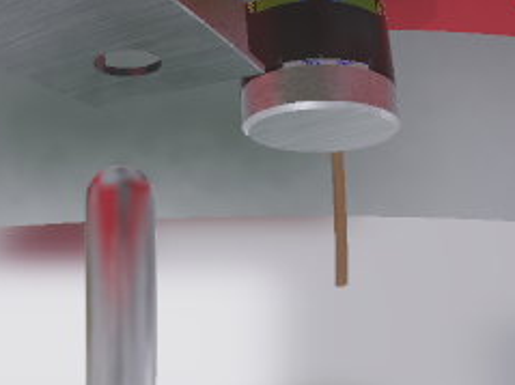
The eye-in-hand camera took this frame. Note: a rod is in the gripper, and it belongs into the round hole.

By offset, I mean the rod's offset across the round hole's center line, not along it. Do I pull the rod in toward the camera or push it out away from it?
Push it out away from the camera, 4 mm.
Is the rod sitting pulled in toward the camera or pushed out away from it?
Pulled in toward the camera, 4 mm.
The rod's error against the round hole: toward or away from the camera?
Toward
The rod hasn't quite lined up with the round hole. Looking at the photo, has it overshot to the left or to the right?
It has overshot to the left.
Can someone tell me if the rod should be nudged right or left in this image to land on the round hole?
It should be nudged right.
